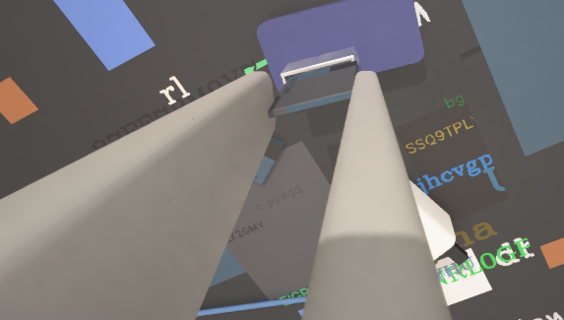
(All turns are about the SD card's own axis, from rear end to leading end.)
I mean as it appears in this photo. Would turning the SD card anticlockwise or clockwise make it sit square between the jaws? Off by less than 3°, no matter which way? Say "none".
Clockwise

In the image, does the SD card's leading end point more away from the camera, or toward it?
Away

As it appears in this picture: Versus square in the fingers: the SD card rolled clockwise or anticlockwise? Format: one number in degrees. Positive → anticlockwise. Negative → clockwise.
14
